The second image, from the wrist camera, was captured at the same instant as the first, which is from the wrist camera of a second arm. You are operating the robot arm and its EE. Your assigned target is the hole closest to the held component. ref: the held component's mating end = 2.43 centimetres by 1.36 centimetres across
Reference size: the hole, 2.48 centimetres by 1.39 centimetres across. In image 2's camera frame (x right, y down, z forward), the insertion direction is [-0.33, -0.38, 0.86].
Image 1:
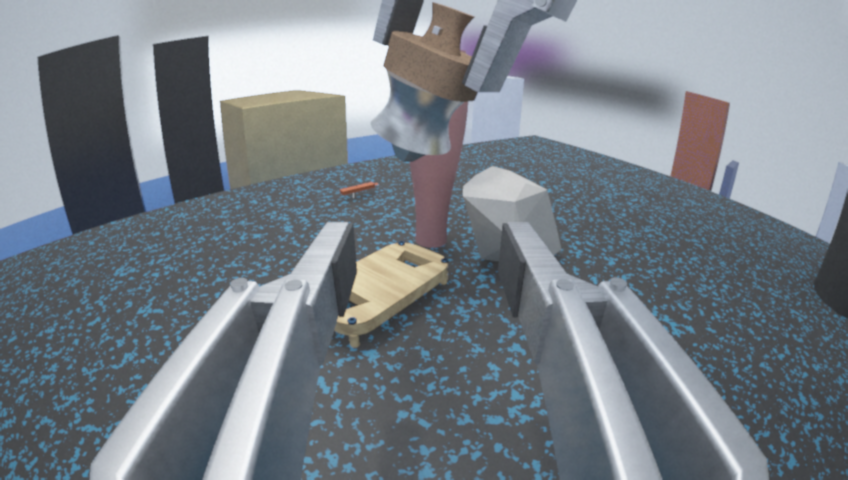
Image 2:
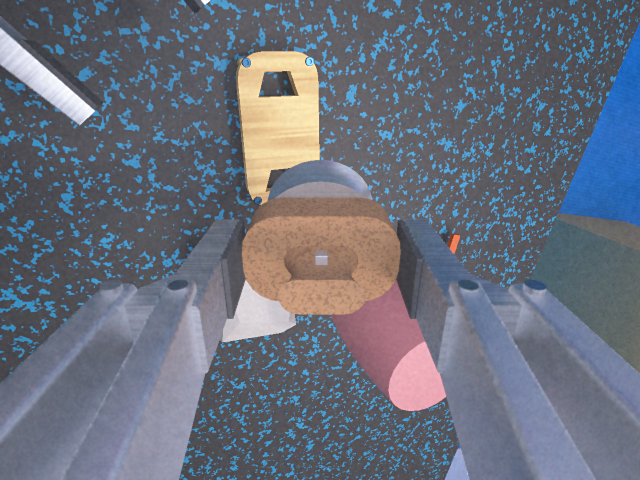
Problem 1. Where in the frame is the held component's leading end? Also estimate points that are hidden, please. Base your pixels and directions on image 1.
(402, 158)

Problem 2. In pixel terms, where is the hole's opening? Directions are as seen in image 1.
(412, 259)

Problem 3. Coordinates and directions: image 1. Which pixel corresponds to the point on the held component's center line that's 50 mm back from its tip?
(430, 75)

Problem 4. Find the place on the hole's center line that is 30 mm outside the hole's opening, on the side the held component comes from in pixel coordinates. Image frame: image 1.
(412, 217)

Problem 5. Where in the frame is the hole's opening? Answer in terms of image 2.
(283, 179)

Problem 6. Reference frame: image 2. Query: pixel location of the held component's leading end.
(319, 196)

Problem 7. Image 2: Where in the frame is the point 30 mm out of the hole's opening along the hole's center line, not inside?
(296, 192)

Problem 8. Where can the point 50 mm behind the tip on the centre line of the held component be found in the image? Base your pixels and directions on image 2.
(320, 241)

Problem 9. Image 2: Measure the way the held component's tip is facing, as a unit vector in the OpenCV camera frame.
[0.00, -0.42, 0.91]

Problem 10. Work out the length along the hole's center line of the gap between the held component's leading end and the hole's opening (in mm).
70 mm

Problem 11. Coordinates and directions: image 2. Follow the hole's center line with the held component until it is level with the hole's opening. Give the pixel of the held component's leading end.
(282, 165)

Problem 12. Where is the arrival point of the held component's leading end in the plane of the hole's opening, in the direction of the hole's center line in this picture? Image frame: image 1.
(402, 265)

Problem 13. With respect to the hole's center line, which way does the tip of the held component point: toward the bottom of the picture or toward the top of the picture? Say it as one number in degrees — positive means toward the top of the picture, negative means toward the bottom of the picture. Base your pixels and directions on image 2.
+2

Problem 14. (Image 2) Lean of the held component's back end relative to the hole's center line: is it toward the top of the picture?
no

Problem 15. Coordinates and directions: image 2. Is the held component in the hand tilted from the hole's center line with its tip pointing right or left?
right

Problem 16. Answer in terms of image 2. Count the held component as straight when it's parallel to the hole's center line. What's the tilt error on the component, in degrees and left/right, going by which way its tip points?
20° right

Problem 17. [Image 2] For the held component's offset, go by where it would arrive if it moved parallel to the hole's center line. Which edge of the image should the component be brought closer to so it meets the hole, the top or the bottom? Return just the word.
bottom

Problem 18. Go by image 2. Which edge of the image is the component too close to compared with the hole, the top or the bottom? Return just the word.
top

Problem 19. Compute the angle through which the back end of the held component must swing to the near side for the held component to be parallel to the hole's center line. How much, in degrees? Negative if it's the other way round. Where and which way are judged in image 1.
-12

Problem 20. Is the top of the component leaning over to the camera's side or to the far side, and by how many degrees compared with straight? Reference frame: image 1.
To the camera's side, 12 degrees.
